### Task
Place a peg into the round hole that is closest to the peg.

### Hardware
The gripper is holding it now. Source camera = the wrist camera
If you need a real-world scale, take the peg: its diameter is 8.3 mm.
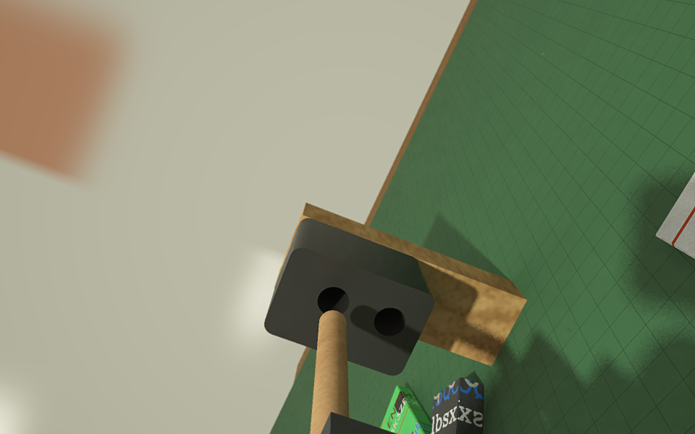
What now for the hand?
It's lined up and straight, so guide it straight in.
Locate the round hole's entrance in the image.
(333, 301)
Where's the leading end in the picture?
(332, 322)
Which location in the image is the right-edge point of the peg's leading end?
(346, 323)
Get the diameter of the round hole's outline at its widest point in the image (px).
32 px
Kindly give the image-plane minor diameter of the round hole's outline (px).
29 px
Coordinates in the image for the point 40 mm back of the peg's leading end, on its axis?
(330, 405)
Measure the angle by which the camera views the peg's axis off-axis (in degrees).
27 degrees
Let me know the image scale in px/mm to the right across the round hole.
3.0
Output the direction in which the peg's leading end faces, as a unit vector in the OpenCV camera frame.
[-0.02, -0.27, 0.96]
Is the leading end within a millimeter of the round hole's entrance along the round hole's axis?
no
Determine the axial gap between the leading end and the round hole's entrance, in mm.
14.9 mm
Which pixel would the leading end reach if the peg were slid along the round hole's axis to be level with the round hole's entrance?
(333, 301)
